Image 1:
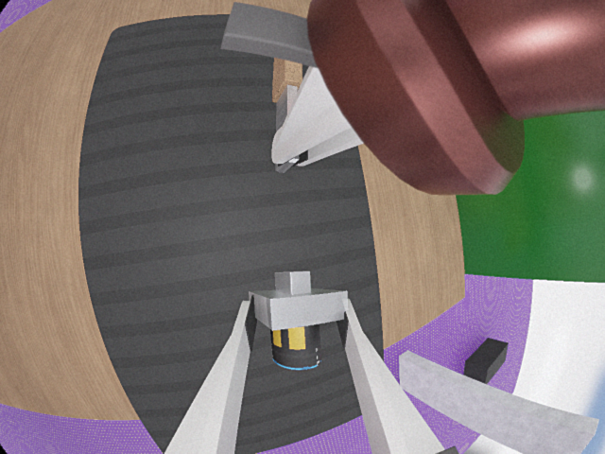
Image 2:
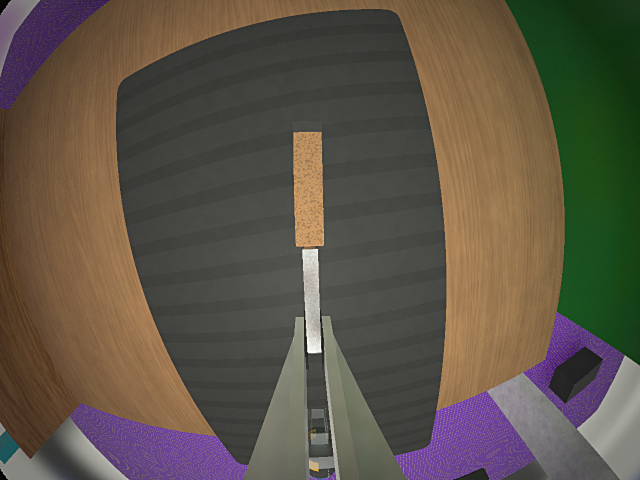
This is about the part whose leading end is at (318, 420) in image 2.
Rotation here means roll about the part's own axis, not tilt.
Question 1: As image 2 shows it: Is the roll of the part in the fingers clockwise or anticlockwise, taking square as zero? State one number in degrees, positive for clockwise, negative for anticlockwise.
-22
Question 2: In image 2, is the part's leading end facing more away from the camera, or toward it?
toward
